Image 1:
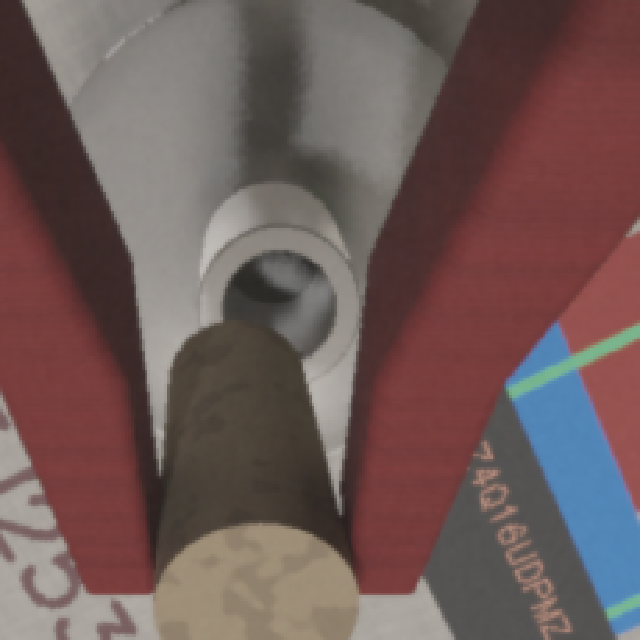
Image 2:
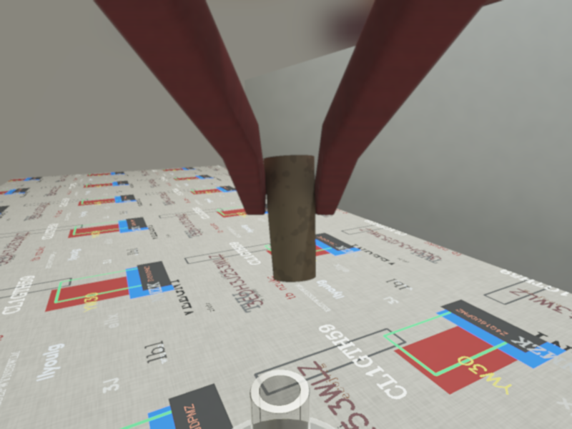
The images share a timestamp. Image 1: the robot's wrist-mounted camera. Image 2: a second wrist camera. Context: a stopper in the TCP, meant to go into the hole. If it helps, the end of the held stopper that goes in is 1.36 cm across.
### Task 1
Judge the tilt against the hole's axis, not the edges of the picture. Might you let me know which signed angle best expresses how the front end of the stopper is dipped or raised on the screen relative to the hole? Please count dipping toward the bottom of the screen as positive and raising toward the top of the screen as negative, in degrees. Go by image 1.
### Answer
-11°
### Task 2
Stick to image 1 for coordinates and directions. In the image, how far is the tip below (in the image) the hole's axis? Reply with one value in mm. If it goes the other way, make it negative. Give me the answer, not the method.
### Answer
-2.7
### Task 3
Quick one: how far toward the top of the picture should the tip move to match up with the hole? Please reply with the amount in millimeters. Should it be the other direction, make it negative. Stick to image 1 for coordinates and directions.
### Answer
-2.7
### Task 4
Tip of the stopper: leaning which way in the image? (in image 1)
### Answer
Left
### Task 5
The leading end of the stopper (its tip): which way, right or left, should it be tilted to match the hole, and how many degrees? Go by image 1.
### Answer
Right, 2°
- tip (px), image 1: (236, 383)
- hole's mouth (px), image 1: (279, 309)
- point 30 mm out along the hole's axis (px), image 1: (287, 378)
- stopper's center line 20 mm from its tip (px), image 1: (247, 502)
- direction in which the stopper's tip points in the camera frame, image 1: [-0.05, -0.60, 0.80]
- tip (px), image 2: (294, 276)
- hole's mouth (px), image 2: (279, 389)
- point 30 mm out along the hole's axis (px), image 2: (278, 307)
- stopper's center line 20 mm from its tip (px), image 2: (291, 207)
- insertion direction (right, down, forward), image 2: [0.01, 0.96, 0.27]
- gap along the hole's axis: 41.3 mm
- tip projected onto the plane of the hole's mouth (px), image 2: (295, 395)
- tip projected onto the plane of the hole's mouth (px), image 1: (237, 286)
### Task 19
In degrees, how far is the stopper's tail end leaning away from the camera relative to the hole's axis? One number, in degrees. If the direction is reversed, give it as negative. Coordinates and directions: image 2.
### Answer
11
